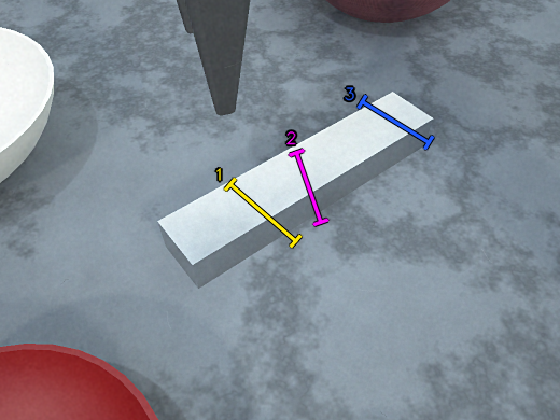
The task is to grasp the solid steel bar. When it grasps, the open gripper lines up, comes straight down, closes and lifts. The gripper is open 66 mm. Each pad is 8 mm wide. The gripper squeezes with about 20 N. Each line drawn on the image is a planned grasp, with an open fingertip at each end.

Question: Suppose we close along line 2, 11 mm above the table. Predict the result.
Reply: It slips out of the fingers as they lift.
